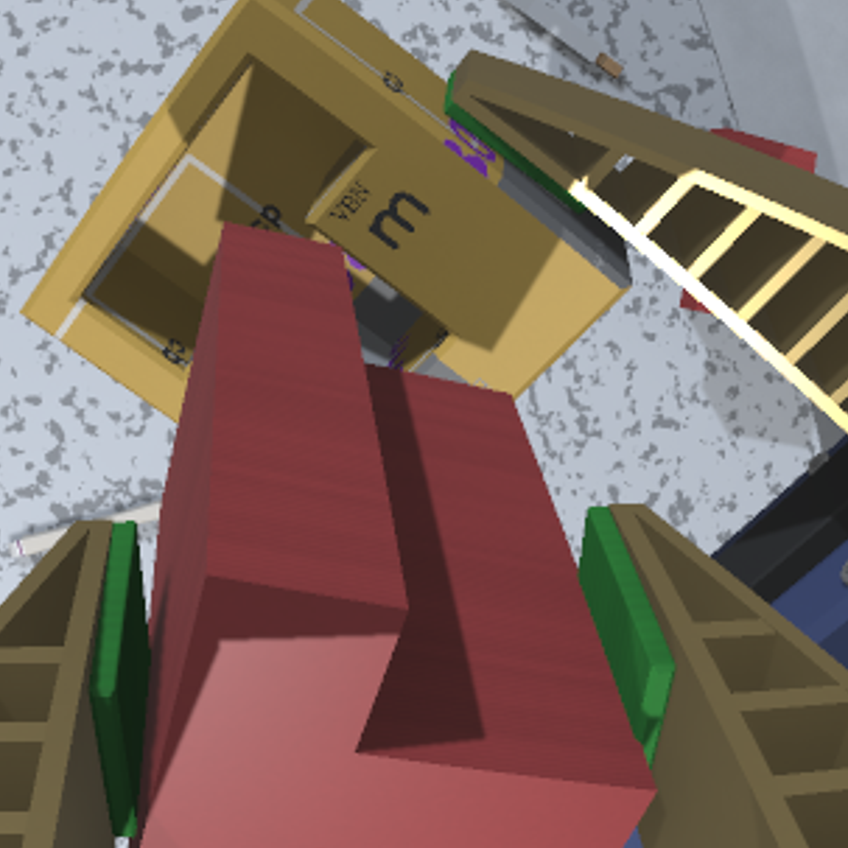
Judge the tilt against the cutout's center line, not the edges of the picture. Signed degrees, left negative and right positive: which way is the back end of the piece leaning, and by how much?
+10.7°
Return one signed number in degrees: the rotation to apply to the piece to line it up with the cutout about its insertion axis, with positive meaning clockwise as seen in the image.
22.7
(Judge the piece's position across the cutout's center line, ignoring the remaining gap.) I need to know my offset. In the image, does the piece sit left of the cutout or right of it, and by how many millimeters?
Right of it, 12.2 mm
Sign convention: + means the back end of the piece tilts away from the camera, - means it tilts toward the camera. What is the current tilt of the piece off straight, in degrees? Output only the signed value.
-5.1
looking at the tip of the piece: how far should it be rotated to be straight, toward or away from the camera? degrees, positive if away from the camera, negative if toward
-5.1°
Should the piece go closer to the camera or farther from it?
Closer
